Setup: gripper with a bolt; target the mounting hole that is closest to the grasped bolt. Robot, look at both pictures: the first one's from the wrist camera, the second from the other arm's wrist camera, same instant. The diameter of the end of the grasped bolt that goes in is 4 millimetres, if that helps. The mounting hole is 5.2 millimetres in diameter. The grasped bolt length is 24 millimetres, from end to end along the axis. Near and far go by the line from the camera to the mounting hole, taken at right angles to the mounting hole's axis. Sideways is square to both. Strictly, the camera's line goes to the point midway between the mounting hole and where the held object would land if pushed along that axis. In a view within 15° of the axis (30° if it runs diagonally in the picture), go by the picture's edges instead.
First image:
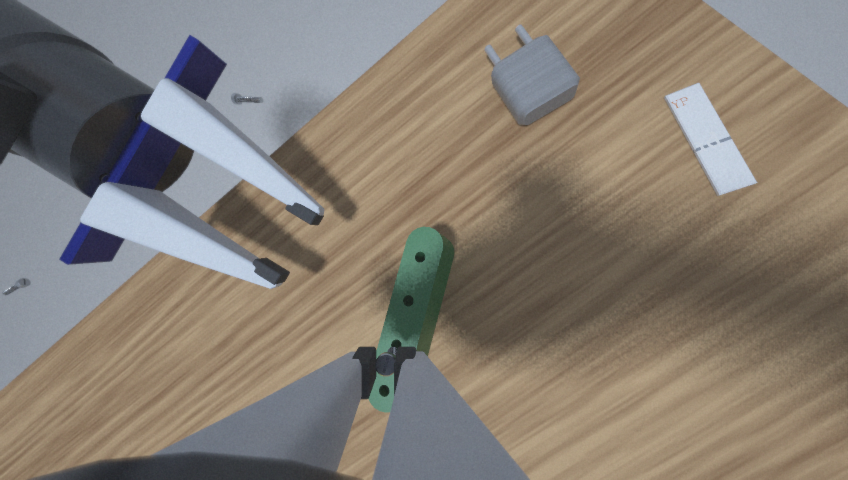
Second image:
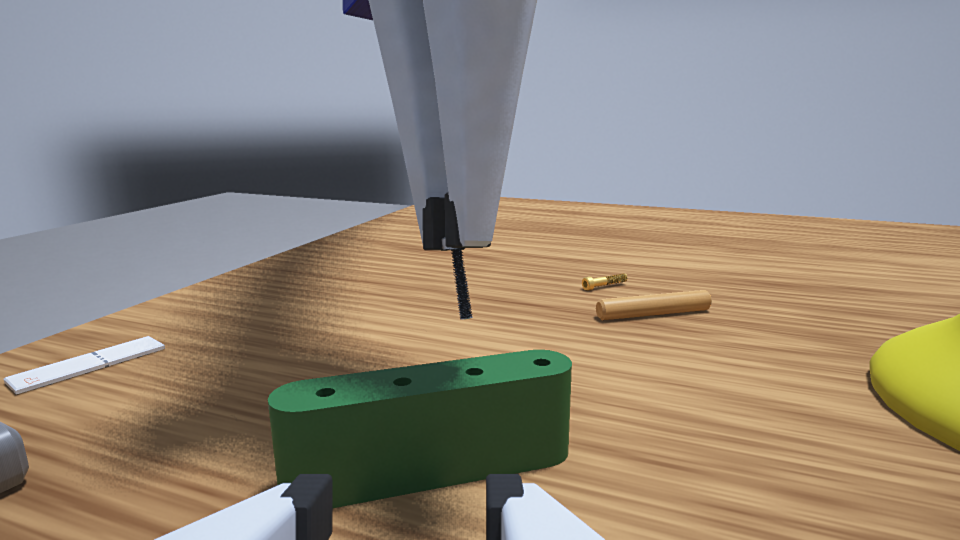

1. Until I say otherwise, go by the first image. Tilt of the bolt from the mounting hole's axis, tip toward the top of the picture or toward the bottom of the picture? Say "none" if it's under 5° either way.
Up

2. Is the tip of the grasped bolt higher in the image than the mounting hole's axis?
No

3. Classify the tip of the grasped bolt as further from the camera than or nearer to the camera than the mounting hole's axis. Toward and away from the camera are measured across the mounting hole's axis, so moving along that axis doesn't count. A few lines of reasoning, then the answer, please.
The first image: tip at [392, 351], mounting hole at [396, 345]
The second image: tip at [466, 318], mounting hole at [474, 371]
Let g be the gap along the axis, d the offset away from the first image's camera, and s the offset downward in the first image
s ≈ 1.6 mm
In the first image it looks 2.4 mm out along the axis: 0.37 g + 0.93 d - 0.01 s = 2.4
In the second image it looks 15.2 mm out along the axis: 0.9 g - 0.23 d + 0.37 s = 15.2
Solving: g = 15.3 mm, d = -3.5 mm
Answer: Nearer

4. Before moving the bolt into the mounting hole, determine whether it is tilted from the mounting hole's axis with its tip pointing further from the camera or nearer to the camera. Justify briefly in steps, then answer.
Tip at [392, 351]
20 mm back along its center line: [387, 362]
If it were straight, that would be at [372, 361]
The difference has a component of 12.4 px nearer to the camera
At about 2.65 px/mm, that's 12.4 / 2.65 = 4.7 mm
Its rear end leans asin(4.7 / 20) = 14° that way, so its tip points further from the camera
Answer: Further
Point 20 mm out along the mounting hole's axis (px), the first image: [379, 353]
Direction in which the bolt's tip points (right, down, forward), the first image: [0.00, 0.15, 0.99]
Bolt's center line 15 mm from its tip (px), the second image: [458, 266]
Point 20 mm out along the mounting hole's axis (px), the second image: [473, 306]
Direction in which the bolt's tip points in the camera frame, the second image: [0.14, 0.99, 0.06]
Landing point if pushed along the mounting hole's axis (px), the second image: [467, 366]
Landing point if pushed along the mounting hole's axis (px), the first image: [404, 345]
